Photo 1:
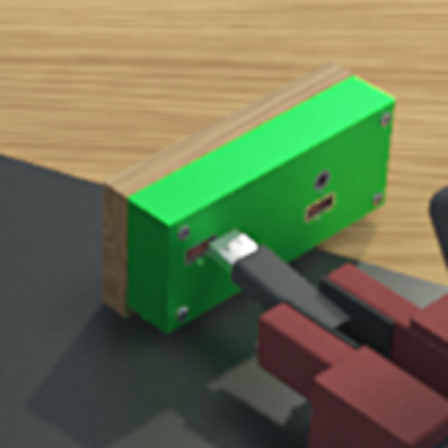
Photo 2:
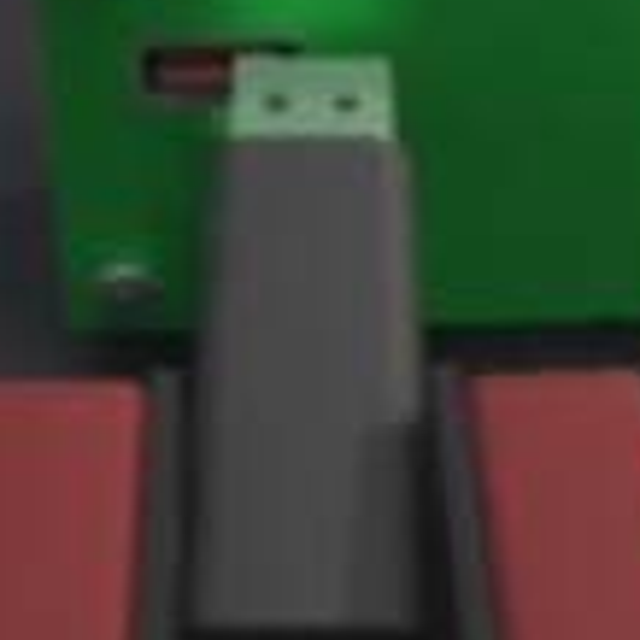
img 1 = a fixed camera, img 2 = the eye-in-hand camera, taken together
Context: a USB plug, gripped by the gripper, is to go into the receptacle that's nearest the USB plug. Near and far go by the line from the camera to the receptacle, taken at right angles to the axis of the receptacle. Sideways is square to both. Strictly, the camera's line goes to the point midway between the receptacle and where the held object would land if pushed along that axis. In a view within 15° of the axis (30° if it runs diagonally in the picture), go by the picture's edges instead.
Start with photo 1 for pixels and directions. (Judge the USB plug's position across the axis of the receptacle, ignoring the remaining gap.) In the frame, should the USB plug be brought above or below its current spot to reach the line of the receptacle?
Below

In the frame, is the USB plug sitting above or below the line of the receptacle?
Above

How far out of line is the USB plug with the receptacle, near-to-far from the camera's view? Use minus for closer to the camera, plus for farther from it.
+4.4 mm

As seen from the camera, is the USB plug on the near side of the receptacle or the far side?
far

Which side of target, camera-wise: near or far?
Far.

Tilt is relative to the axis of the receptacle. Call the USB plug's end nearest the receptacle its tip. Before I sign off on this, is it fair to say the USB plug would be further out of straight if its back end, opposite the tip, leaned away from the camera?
Yes

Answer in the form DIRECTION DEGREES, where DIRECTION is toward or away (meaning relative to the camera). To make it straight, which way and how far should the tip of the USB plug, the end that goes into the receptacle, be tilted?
away 3

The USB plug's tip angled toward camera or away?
toward

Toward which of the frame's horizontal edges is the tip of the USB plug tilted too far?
Toward the top edge
